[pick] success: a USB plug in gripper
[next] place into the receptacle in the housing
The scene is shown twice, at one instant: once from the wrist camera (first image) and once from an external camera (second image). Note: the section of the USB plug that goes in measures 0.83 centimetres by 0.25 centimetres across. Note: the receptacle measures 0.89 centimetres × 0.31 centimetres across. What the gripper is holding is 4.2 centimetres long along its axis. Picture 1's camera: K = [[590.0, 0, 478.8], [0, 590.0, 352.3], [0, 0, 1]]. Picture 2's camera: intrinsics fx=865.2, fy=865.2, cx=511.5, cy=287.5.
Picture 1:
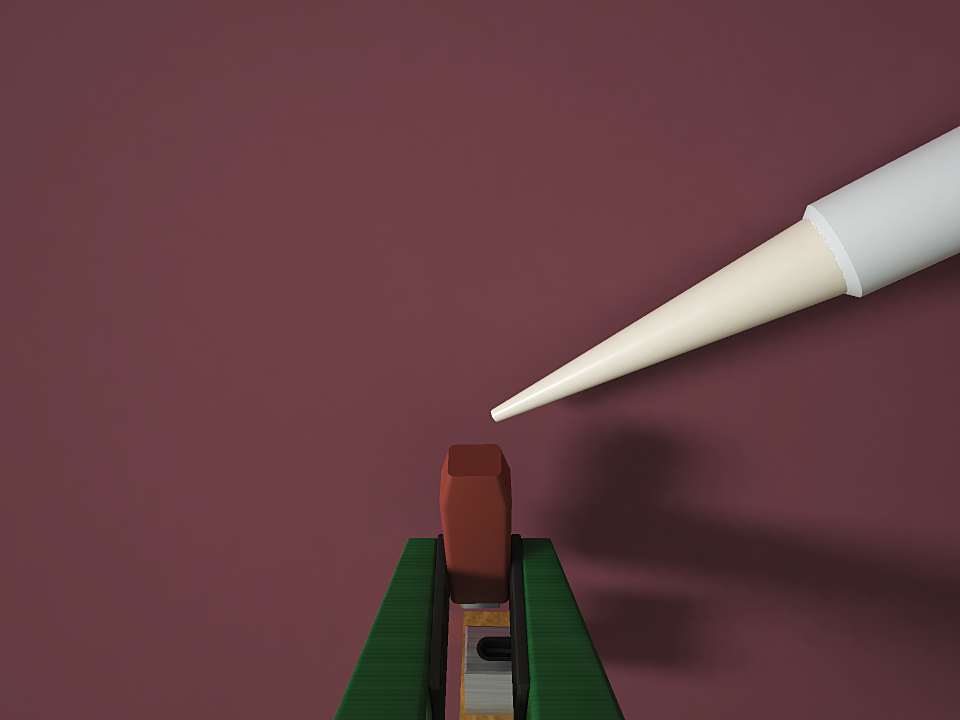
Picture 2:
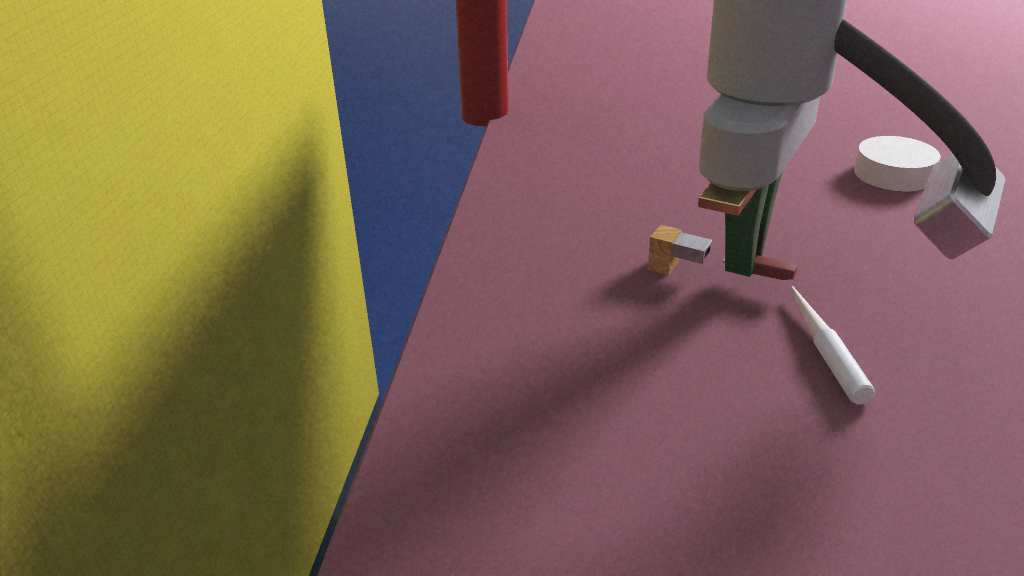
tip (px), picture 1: (481, 602)
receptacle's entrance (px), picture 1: (503, 648)
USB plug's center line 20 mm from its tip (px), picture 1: (478, 544)
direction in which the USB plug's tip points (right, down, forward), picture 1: [0.02, 0.76, 0.65]
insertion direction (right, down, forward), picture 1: [0.00, 0.78, 0.63]
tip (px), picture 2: (724, 258)
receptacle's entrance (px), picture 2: (707, 252)
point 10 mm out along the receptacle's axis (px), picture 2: (723, 256)
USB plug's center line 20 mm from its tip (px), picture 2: (757, 265)
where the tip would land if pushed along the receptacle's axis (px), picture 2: (709, 254)
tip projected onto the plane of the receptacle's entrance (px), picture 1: (480, 627)

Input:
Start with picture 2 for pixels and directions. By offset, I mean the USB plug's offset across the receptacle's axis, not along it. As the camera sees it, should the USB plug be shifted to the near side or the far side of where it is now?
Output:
the near side

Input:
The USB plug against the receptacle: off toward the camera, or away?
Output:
away

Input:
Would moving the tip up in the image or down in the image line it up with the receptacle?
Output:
up

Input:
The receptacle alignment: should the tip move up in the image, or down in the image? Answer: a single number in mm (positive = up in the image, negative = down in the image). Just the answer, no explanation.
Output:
1.2

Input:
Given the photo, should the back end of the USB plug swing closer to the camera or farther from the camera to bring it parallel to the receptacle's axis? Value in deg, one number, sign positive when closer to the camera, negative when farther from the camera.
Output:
0

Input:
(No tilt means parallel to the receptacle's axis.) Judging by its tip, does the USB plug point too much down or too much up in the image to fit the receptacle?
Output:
down

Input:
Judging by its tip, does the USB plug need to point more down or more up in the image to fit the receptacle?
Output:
up
